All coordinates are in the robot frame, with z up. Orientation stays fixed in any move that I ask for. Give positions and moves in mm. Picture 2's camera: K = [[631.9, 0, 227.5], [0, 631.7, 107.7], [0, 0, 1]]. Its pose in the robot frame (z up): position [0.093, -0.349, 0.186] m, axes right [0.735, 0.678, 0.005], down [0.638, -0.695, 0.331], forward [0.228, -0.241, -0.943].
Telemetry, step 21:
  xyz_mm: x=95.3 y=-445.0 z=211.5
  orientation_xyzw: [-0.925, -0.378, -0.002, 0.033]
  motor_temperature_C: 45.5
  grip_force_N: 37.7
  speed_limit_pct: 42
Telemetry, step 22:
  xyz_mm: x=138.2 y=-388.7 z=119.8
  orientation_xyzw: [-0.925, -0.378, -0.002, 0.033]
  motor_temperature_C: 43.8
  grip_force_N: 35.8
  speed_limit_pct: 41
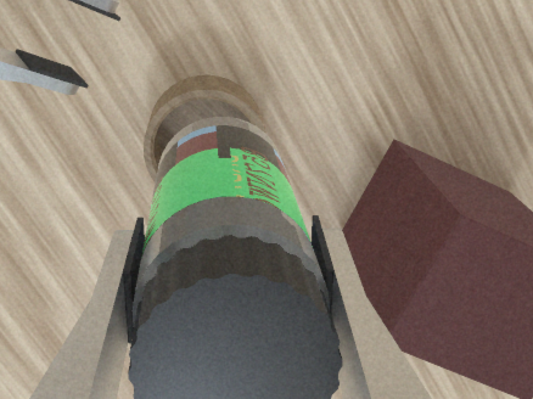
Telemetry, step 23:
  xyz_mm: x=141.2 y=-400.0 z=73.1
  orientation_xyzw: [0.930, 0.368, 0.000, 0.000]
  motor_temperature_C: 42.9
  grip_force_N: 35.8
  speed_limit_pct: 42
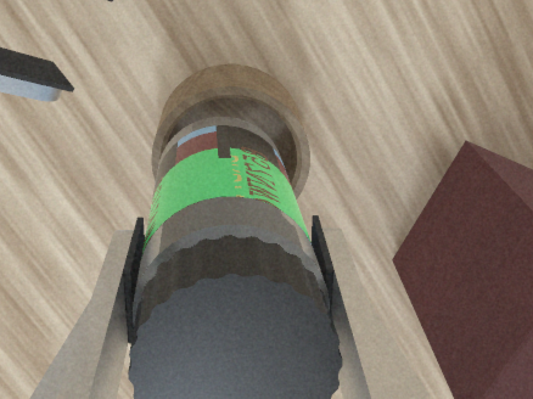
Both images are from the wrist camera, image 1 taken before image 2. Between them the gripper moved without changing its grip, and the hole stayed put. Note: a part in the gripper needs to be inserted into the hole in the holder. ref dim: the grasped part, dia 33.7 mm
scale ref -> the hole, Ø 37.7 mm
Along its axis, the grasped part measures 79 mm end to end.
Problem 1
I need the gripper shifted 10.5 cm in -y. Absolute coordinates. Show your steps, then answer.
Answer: Now at x=141.2 y=-400.0 z=73.1
Move by x=0.0 y=-105.0 z=0.0
x: 141.2 + 0.0 = 141.2
y: -400.0 - 105.0 = -505.0
z: 73.1 + 0.0 = 73.1
Final answer: x=141.2 y=-505.0 z=73.1
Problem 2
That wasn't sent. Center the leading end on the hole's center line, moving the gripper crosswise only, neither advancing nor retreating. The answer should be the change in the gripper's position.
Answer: x=2.2 y=1.9 z=0.0
